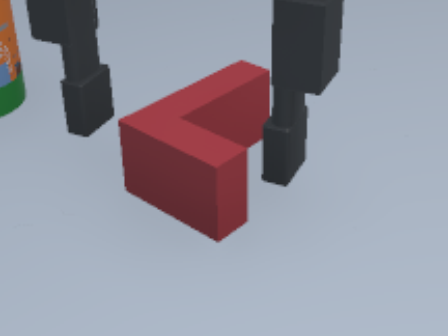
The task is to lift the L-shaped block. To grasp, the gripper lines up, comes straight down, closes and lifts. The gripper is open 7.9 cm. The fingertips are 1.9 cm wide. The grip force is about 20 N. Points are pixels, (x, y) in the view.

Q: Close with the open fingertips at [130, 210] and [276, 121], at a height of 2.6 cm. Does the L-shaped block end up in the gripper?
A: Yes
